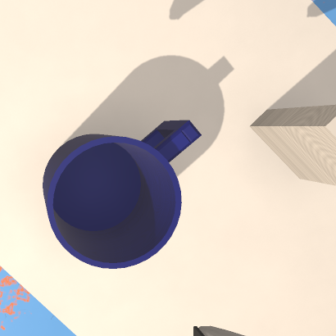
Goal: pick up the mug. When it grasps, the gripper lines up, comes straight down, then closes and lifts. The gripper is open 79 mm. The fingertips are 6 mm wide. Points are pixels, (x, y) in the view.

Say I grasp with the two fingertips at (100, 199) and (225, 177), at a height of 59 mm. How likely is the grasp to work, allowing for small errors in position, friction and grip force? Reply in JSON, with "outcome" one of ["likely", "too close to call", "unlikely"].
{"outcome": "likely"}
